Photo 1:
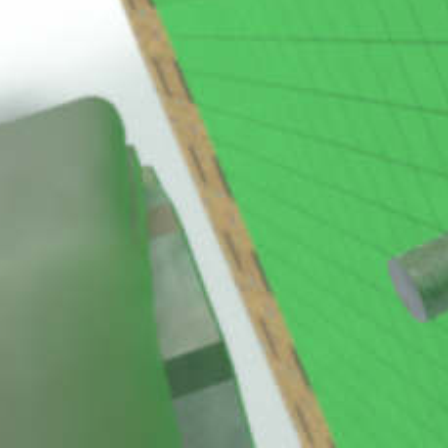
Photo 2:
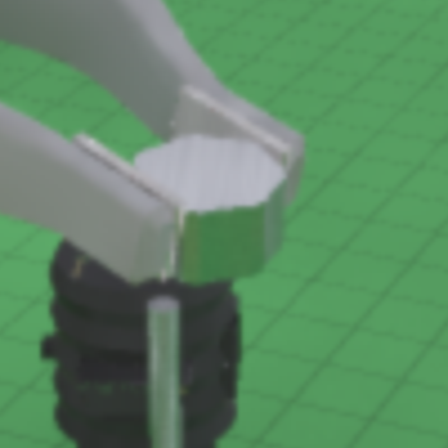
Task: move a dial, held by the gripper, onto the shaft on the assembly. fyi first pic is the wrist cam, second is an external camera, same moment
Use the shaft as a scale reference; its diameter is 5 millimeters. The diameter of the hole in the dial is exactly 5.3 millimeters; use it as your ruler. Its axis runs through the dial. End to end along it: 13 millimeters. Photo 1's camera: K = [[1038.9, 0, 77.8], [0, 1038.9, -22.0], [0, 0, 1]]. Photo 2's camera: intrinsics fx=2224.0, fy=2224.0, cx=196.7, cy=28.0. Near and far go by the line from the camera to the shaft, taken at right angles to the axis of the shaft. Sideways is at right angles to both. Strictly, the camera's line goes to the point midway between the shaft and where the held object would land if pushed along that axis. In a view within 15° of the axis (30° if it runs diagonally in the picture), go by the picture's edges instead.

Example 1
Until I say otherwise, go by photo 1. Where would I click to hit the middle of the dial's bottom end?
x=200, y=309
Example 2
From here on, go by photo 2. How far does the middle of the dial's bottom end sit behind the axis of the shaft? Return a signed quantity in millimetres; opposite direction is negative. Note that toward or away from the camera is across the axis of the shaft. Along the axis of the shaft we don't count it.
-6.0
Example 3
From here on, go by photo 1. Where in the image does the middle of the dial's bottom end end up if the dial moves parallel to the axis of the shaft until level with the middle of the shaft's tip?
x=349, y=240
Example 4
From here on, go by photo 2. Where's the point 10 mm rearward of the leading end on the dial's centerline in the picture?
x=207, y=190
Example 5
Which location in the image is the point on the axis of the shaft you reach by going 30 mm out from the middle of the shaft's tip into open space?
x=160, y=137
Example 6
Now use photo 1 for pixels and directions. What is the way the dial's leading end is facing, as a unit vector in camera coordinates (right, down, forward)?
[0.95, -0.31, 0.07]
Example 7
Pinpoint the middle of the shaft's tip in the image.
x=406, y=290
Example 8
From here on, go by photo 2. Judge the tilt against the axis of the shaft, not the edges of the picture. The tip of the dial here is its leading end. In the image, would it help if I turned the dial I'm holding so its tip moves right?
Yes
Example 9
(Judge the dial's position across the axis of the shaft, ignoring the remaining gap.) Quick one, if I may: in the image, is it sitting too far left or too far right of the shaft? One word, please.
right
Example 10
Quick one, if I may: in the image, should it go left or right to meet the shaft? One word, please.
left
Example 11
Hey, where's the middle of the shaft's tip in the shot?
x=163, y=304
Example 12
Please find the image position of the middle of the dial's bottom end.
x=206, y=244
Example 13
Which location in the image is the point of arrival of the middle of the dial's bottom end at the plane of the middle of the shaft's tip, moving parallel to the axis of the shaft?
x=207, y=320
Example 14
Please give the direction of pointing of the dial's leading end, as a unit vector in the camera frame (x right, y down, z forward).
[-0.02, 0.90, 0.44]
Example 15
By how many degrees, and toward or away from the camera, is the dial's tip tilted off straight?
6 degrees, away from the camera.
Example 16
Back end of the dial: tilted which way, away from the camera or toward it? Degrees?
Toward the camera, 6°
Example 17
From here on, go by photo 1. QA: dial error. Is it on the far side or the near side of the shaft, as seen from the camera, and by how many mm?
Far side, 7.7 mm
